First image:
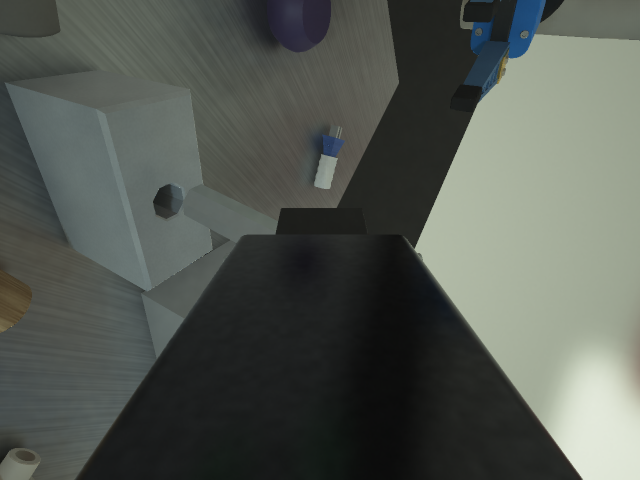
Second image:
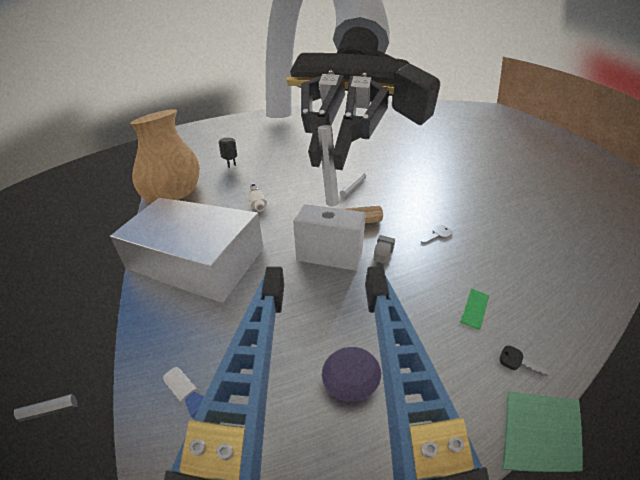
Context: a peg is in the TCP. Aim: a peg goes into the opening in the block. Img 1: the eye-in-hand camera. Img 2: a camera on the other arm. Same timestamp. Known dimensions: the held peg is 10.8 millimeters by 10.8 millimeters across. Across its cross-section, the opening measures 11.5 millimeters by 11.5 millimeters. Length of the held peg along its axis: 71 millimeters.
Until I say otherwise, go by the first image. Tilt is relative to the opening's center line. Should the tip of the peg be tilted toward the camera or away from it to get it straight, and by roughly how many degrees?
Away from the camera, 3°

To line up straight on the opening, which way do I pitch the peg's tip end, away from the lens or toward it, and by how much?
Away from the lens, 3°

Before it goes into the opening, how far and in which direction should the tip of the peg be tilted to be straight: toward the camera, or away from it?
3° away from the camera

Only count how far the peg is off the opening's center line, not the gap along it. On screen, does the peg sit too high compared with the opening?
Yes

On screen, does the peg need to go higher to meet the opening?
No

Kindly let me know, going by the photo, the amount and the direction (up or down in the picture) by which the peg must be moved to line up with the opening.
Down, 3 mm

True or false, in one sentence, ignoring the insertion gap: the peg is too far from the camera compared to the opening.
False, it is not too far from the camera.

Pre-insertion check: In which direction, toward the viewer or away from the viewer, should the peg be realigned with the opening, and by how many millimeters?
Away from the viewer, 2 mm

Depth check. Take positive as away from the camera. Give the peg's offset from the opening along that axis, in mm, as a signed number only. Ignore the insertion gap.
-2

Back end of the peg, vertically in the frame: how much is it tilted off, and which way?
5°, down

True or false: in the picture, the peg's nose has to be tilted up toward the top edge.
False

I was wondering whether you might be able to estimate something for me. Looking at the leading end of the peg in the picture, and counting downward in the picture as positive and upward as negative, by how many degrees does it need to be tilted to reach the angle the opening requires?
+5°
